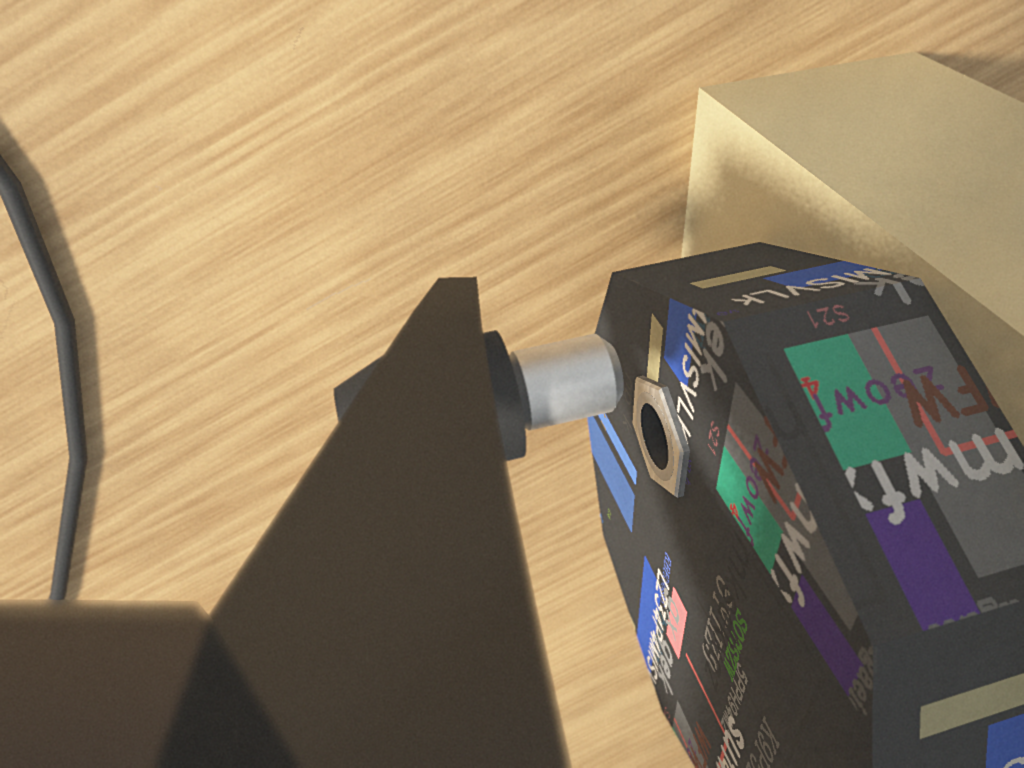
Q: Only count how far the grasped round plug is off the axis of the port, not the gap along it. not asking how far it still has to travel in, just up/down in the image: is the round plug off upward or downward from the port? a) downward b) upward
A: b

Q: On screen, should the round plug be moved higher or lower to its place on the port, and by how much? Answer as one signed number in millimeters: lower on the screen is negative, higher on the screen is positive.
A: -10.4 mm

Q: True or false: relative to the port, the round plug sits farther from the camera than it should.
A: False

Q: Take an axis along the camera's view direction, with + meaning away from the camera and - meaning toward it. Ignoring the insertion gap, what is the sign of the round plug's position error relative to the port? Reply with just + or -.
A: -

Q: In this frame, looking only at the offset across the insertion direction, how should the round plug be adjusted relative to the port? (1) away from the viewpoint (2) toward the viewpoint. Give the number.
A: 1
